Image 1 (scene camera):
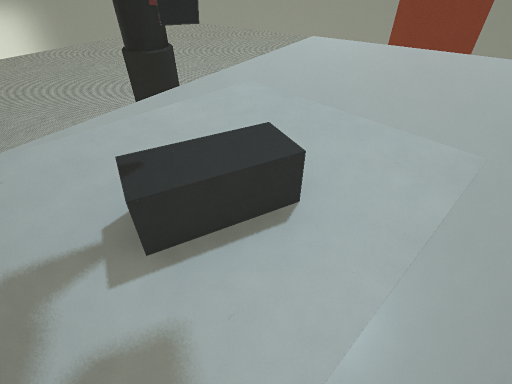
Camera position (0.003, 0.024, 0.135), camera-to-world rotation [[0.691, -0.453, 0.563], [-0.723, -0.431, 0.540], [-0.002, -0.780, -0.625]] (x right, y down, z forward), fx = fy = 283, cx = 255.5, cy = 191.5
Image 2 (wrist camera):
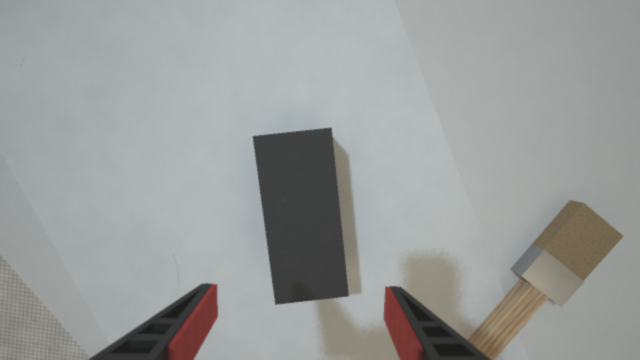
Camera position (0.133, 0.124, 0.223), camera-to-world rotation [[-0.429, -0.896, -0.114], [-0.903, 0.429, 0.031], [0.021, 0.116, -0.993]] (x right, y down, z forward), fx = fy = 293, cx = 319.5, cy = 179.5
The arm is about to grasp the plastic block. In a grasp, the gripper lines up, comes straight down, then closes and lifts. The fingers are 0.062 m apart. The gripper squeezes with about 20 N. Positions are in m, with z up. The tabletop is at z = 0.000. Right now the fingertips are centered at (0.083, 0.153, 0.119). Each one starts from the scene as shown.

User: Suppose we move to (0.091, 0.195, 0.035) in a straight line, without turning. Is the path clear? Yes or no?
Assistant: No

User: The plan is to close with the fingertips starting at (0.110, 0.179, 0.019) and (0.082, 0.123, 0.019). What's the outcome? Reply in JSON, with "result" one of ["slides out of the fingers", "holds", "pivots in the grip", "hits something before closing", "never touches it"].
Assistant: {"result": "holds"}

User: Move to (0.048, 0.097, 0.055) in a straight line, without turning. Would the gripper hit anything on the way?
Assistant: No.

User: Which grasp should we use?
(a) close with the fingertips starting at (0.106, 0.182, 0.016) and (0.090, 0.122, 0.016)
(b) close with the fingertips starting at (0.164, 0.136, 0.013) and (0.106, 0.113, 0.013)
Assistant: (a)

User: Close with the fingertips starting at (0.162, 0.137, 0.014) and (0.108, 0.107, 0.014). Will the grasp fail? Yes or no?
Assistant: Yes

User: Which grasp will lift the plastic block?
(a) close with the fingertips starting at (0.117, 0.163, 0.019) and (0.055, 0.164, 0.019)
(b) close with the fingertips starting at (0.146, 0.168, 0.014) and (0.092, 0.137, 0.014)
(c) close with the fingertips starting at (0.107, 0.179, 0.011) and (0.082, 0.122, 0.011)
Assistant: (c)
